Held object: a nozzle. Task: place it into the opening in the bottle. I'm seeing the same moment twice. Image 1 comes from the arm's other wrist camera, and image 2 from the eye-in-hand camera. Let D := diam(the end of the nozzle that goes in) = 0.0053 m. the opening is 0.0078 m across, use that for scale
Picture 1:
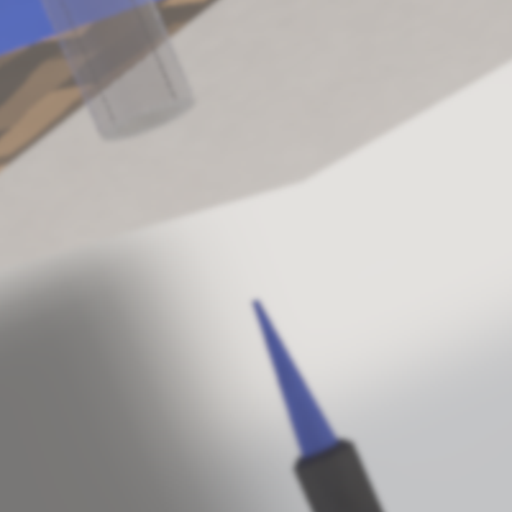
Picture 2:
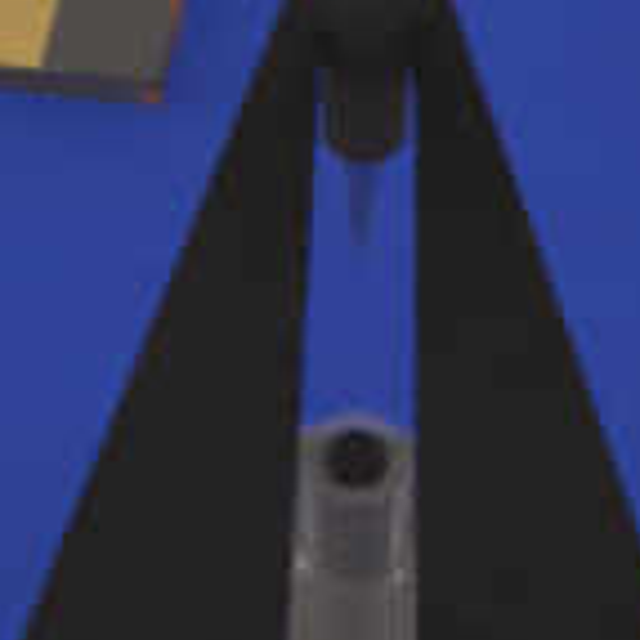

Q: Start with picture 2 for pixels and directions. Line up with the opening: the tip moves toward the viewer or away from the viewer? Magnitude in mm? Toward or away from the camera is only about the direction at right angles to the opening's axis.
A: Toward, 13.1 mm
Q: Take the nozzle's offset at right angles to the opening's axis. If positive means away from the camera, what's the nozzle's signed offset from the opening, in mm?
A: +13.1 mm
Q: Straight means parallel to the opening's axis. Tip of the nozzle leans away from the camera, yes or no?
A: No
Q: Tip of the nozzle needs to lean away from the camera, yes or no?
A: Yes
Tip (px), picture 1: (254, 299)
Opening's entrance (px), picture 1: (149, 120)
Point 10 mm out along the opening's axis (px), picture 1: (182, 198)
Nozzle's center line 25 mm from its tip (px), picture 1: (332, 476)
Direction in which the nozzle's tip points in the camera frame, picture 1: [-0.39, -0.92, -0.09]
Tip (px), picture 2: (359, 253)
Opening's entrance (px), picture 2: (356, 458)
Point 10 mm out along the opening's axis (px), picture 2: (357, 419)
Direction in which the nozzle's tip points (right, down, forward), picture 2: [0.01, 0.67, 0.74]
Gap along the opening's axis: 23.7 mm
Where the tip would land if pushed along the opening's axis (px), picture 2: (357, 357)
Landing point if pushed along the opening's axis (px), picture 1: (181, 129)
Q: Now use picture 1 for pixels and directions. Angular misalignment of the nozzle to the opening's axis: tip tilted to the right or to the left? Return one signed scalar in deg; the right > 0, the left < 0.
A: 0
